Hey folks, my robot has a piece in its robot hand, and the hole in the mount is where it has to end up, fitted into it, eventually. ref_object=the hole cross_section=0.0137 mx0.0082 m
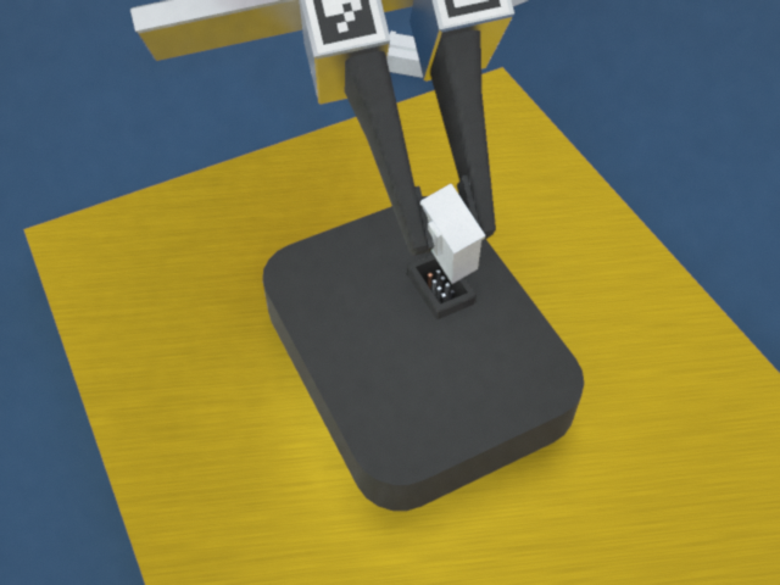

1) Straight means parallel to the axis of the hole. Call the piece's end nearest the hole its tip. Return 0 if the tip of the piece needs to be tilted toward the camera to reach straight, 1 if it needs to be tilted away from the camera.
0
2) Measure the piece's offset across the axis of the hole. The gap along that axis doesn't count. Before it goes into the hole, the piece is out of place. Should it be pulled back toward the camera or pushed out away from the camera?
Pulled back
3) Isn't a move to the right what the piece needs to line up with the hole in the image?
No
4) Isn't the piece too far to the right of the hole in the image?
Yes
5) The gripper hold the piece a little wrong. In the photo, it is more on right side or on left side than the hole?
Right side
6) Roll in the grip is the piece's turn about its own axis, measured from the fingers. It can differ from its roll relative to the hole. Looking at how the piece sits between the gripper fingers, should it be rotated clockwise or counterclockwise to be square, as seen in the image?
Clockwise
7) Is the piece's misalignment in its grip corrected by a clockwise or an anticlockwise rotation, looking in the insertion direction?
Clockwise
